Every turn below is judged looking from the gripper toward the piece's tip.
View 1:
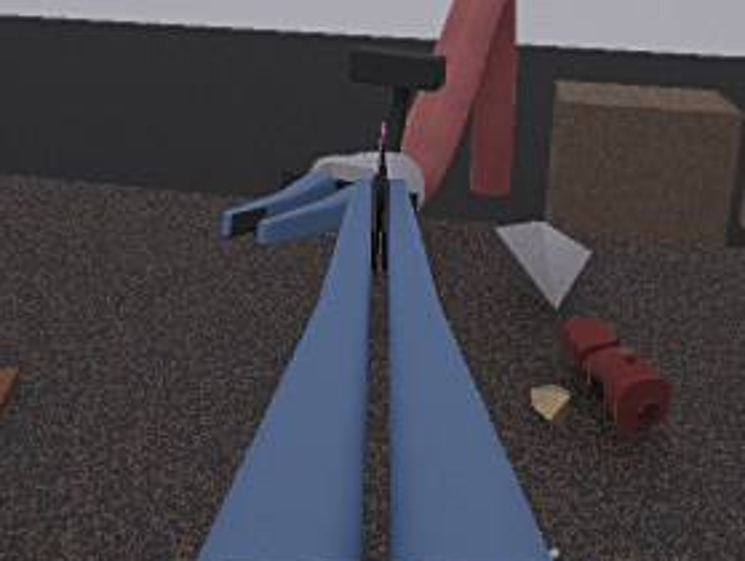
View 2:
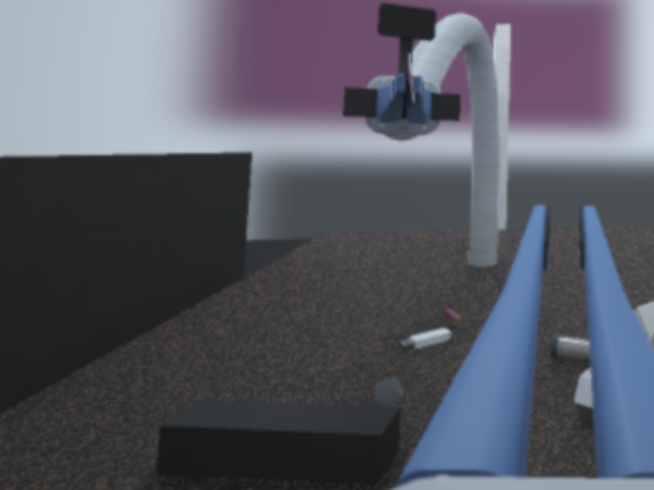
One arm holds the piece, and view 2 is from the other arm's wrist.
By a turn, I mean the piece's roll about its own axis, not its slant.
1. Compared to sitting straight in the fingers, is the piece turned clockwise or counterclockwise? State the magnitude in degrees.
6.6° clockwise
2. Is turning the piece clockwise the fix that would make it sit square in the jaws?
no
